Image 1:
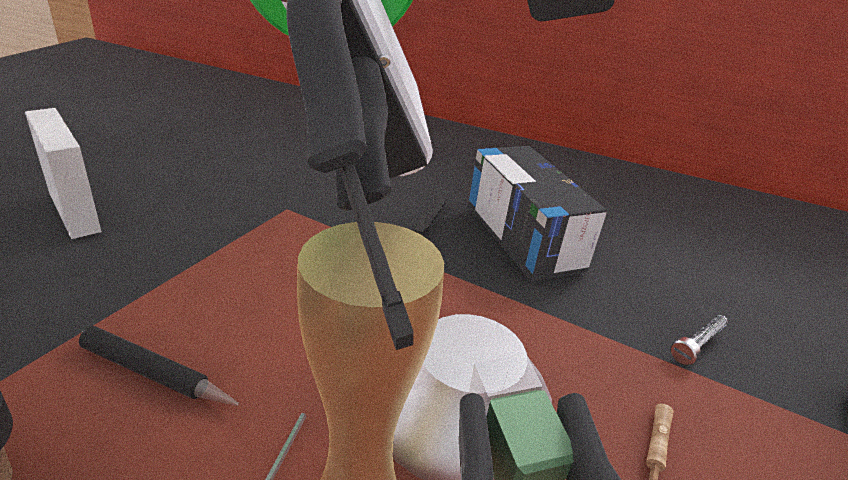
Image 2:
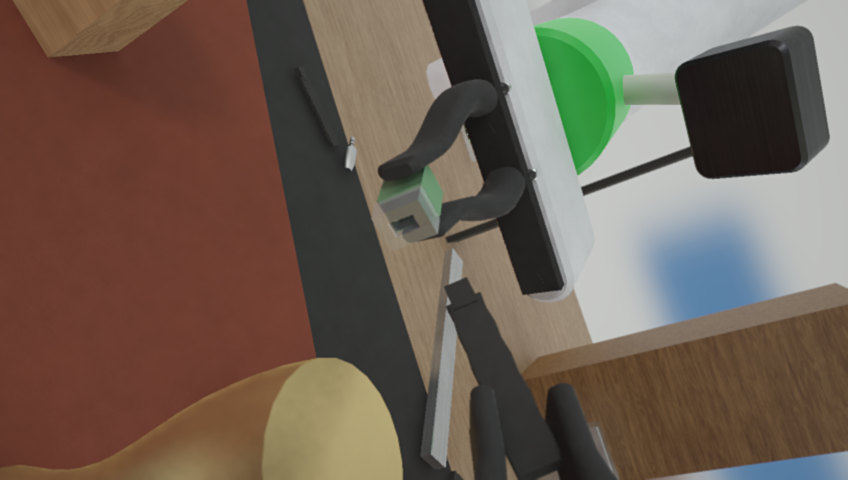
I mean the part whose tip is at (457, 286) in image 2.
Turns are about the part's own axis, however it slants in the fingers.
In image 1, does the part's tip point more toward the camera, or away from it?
toward

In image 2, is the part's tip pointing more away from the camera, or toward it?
away

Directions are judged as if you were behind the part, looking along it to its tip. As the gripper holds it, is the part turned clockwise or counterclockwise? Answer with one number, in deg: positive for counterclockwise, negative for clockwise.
18
